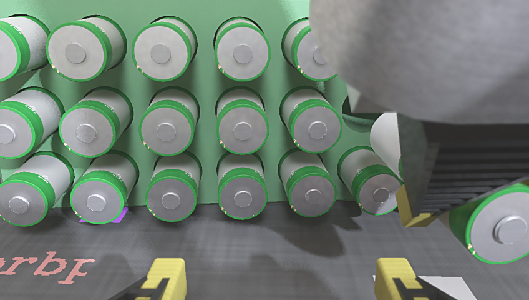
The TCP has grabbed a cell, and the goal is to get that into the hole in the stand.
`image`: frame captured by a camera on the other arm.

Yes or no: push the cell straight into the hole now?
Yes. It's lined up and straight, so push it straight in.

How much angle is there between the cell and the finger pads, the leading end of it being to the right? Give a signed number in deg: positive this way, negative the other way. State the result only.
0
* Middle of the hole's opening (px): (365, 109)
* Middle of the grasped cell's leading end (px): (395, 134)
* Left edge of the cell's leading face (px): (369, 135)
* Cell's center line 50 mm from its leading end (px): (463, 191)
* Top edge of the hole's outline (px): (367, 85)
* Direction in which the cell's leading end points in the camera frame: [-0.10, -0.35, 0.93]
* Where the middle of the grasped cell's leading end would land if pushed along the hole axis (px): (365, 109)
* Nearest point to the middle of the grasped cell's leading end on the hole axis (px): (395, 133)
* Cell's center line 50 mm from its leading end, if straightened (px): (463, 190)
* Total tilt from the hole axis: 0°
